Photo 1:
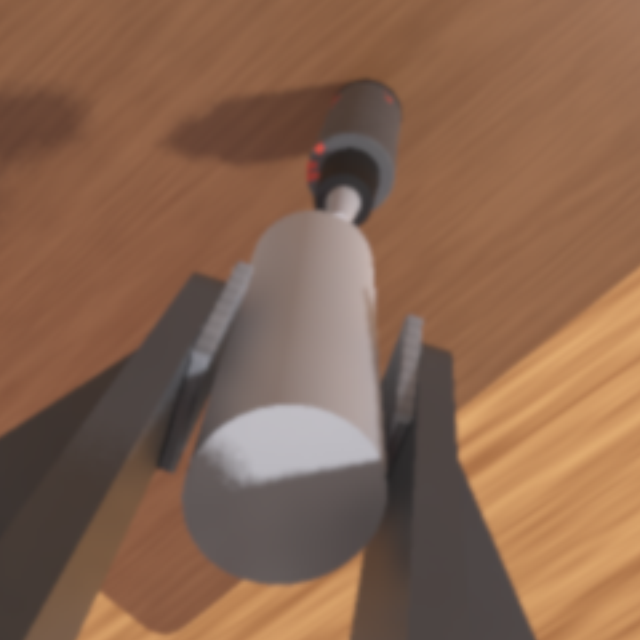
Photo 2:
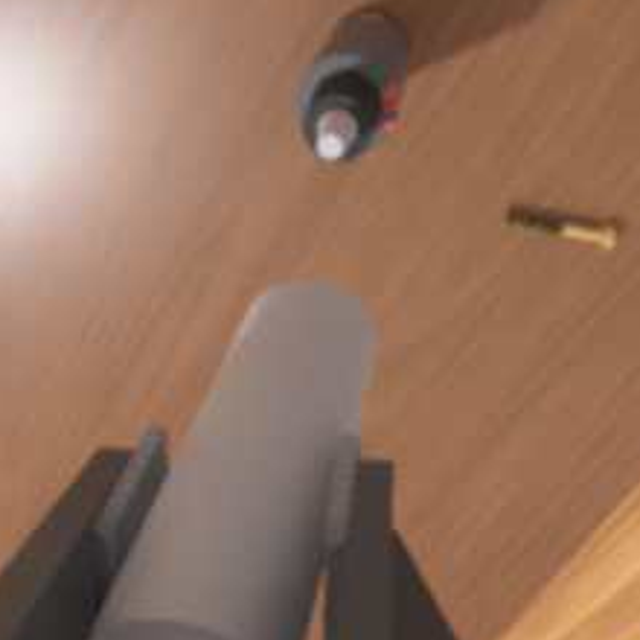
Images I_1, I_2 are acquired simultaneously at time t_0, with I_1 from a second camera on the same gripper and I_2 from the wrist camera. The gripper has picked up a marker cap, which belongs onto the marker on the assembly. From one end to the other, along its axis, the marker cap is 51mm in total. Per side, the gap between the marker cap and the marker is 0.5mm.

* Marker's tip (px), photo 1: (338, 223)
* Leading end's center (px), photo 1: (312, 266)
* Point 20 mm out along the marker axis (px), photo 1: (326, 267)
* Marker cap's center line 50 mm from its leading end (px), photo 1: (287, 487)
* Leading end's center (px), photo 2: (310, 336)
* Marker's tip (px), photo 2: (330, 147)
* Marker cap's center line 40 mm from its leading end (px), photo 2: (222, 581)
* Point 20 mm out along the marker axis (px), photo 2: (314, 187)
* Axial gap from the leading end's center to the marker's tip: 44.4 mm
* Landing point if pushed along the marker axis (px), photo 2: (346, 211)
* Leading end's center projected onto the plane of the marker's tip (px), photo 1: (341, 166)
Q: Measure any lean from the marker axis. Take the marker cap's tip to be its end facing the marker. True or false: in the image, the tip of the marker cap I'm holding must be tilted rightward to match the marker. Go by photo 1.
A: True
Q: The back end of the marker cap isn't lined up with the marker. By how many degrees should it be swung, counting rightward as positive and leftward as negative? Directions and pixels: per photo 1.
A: -4°
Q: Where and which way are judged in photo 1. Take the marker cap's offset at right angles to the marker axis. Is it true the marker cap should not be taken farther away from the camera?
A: No
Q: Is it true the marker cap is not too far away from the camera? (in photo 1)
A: Yes
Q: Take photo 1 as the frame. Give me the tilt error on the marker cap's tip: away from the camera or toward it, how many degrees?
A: Away from the camera, 5°
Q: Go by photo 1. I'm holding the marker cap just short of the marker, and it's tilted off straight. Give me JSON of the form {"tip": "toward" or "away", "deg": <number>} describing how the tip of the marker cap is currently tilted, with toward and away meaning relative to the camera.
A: {"tip": "away", "deg": 5}
